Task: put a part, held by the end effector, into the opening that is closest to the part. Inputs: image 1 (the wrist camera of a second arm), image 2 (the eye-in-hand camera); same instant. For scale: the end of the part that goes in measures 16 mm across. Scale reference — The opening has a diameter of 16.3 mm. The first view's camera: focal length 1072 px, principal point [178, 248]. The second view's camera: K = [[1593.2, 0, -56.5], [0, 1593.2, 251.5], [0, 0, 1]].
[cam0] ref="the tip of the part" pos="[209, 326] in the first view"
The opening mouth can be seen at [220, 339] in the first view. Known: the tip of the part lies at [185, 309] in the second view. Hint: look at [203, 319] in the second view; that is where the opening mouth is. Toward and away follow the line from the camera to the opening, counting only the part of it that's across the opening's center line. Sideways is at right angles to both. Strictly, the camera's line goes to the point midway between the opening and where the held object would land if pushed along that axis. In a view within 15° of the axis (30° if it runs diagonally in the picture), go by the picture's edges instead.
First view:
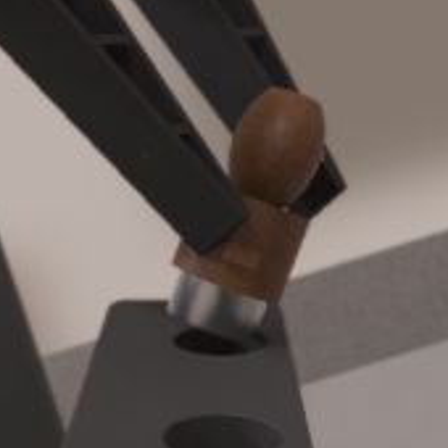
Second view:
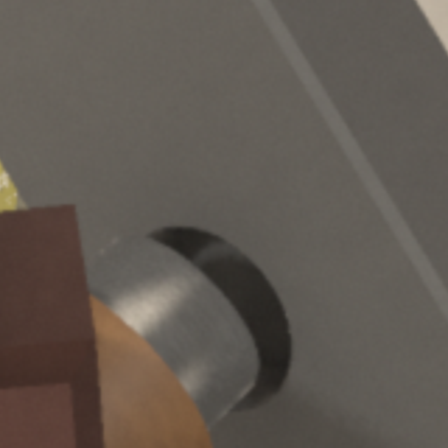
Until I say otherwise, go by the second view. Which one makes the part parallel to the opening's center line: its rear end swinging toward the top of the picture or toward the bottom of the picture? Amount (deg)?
6.2 deg up
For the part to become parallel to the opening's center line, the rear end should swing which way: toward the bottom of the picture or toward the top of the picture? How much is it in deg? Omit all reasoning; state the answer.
6.2 deg up
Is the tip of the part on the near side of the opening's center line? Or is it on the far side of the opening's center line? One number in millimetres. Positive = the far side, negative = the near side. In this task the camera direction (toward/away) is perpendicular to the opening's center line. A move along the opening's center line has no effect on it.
-2
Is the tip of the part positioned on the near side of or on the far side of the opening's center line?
Near side
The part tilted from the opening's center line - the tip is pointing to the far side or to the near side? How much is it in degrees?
21.5 deg to the near side
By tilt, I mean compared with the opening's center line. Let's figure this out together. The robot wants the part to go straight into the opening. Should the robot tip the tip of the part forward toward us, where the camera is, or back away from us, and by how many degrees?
Back away from us, 21.5 degrees.
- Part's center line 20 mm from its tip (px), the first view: [249, 218]
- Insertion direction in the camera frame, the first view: [0.00, 0.97, 0.23]
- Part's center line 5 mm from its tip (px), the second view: [142, 350]
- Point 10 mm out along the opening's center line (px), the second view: [129, 375]
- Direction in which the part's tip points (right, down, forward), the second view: [0.72, -0.62, 0.29]
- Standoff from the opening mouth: 3 mm
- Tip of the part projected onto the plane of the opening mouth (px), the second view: [207, 293]
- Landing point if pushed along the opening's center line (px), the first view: [209, 343]
